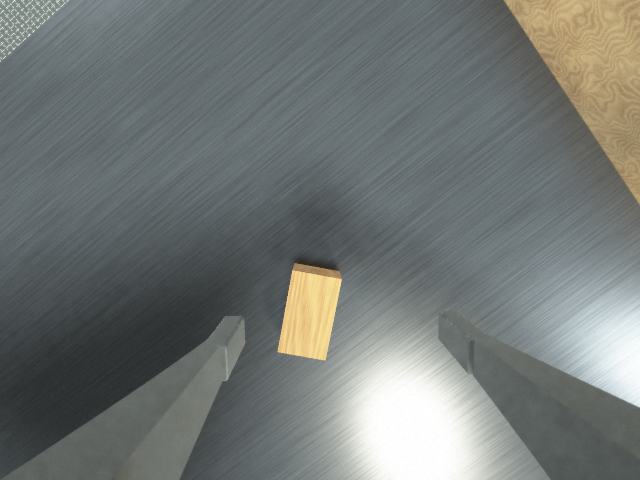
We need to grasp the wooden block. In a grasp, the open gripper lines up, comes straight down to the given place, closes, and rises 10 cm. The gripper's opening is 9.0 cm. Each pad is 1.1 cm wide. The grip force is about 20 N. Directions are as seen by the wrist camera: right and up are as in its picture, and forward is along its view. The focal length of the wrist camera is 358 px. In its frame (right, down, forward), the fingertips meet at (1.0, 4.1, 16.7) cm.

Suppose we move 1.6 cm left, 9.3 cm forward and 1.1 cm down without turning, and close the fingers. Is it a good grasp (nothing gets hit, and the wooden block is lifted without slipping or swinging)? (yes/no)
no

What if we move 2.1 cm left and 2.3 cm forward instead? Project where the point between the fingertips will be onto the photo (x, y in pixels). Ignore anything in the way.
(299, 316)

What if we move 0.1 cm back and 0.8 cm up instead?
(341, 311)
